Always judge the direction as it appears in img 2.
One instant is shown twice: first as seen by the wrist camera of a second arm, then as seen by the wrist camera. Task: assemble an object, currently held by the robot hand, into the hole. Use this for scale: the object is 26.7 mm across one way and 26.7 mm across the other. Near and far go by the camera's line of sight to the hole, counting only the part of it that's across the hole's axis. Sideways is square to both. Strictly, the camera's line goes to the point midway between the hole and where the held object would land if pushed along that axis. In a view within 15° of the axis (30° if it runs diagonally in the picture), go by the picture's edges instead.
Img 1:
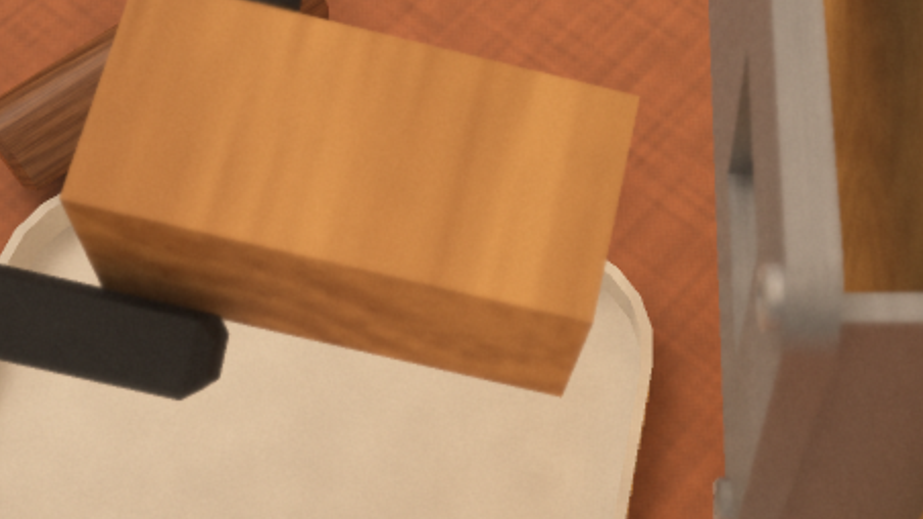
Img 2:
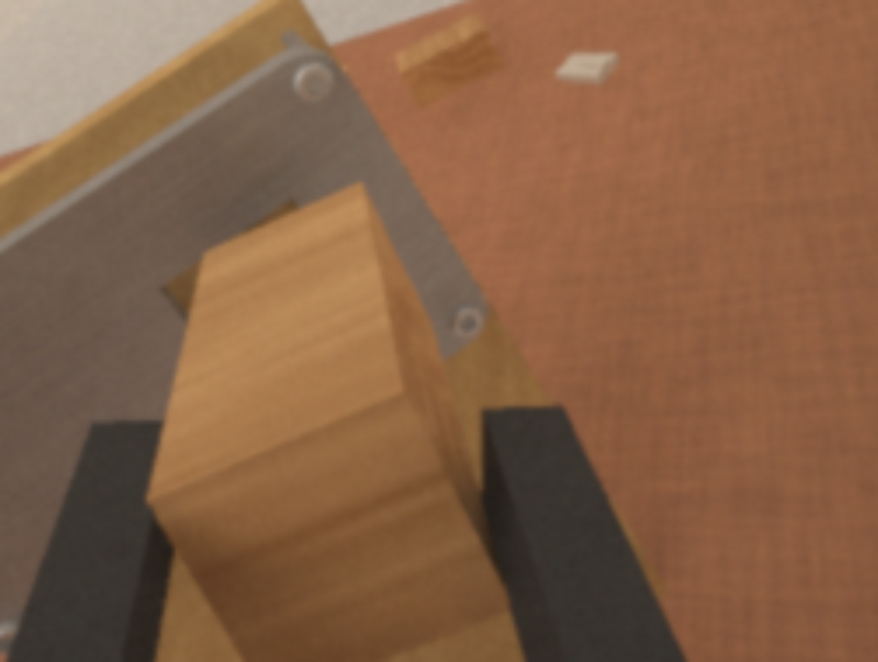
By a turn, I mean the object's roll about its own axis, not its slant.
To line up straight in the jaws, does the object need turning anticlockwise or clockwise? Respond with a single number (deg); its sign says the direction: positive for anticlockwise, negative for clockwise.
-24
